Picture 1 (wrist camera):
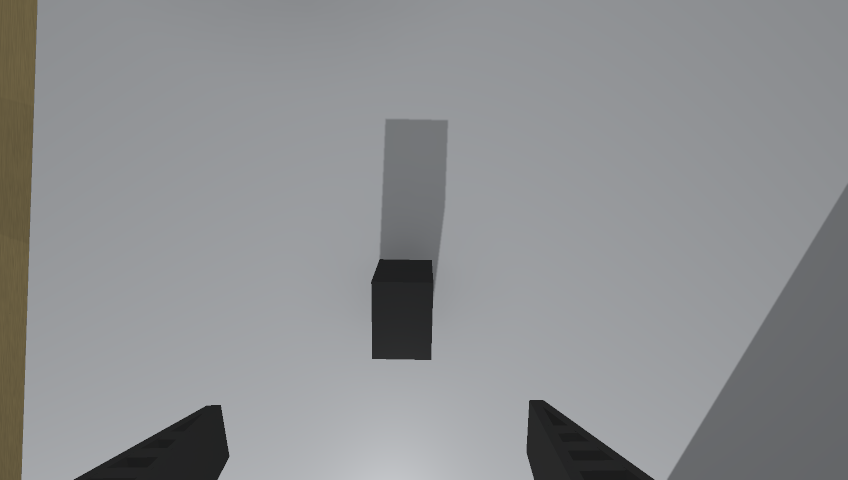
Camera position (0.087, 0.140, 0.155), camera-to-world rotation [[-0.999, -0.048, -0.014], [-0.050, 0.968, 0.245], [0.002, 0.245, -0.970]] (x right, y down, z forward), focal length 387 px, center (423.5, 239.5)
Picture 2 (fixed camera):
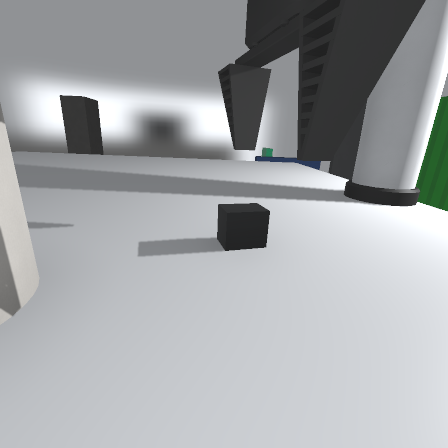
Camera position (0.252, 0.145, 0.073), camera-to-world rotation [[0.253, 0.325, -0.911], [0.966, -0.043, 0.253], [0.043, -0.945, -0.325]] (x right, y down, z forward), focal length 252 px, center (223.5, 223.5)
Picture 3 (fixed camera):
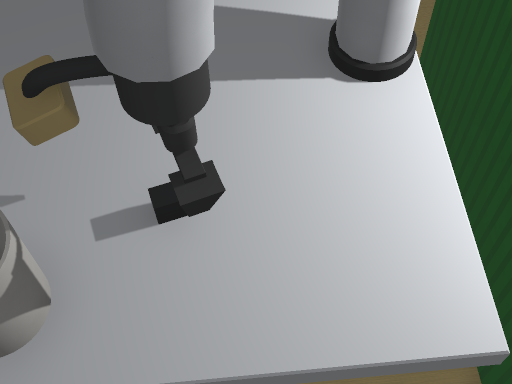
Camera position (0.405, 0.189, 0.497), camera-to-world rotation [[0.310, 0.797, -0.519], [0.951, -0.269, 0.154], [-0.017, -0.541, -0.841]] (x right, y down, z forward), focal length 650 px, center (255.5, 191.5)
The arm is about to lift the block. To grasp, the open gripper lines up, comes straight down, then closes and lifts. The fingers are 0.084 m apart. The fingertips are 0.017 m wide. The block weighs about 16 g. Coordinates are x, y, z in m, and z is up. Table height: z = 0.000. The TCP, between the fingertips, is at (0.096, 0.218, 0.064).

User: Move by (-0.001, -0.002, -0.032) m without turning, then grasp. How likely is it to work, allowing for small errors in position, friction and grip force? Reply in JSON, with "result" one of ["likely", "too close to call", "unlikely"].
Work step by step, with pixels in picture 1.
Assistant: Open fingertips: (272, 361) and (507, 357)
Their height above the table: 0.031 m
Way in: clear.
Between the pads: nothing. They close 0.004 m short of it.
Answer: {"result": "unlikely"}
